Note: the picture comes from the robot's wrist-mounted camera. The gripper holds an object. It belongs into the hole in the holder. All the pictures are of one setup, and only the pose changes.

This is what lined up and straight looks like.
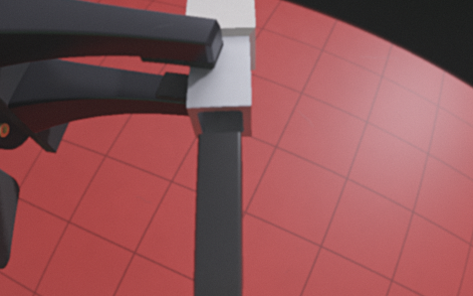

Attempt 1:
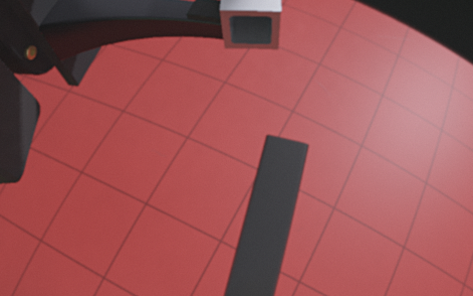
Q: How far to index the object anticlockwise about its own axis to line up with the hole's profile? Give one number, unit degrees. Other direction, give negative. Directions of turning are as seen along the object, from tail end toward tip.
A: 0
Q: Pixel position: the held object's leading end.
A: [286, 148]

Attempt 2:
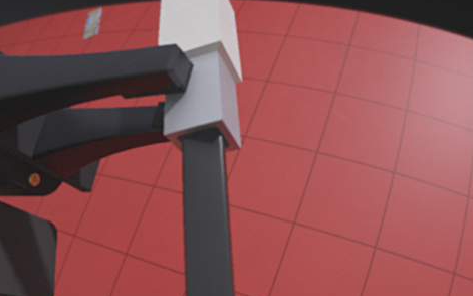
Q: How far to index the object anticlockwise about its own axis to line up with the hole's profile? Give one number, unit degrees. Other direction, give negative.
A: 15
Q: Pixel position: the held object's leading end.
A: [204, 148]
